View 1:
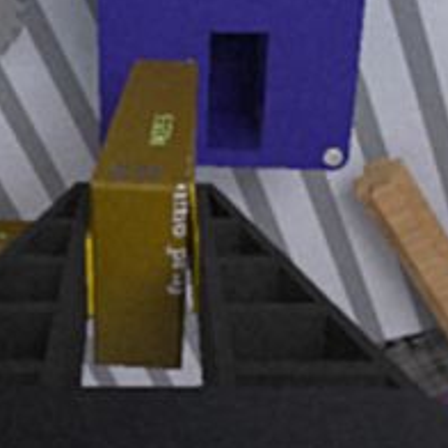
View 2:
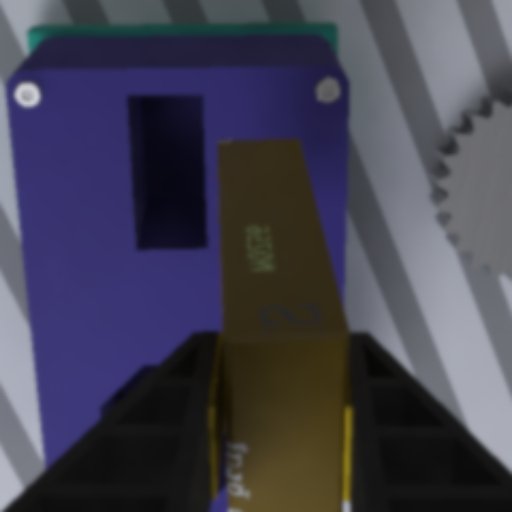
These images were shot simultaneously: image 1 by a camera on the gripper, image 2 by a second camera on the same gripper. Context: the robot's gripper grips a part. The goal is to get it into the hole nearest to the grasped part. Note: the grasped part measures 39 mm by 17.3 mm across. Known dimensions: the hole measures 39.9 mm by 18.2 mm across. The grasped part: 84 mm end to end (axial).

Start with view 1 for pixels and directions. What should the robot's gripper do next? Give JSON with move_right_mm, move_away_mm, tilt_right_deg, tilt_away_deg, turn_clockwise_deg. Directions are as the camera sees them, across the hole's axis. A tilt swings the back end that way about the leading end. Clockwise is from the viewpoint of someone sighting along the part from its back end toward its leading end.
{"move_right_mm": 21.1, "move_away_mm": 1.3, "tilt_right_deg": 1, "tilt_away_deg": 3, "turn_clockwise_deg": 0}
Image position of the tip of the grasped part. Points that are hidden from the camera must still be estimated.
(165, 126)
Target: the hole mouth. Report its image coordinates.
(236, 92)
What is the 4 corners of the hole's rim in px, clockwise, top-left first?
(209, 31), (268, 32), (261, 150), (206, 149)
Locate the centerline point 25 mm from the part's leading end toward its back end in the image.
(159, 160)
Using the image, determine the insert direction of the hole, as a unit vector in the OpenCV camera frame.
[0.07, -0.38, 0.92]
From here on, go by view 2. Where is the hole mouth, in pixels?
(168, 174)
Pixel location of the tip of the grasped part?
(258, 223)
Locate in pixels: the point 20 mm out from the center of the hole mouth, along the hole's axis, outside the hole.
(164, 202)
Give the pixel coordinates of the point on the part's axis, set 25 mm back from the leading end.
(265, 273)
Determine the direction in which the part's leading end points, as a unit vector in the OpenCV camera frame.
[-0.07, -0.42, 0.90]
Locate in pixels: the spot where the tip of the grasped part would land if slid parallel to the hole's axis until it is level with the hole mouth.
(254, 177)
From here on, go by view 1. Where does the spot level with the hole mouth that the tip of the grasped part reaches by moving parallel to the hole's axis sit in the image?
(170, 88)
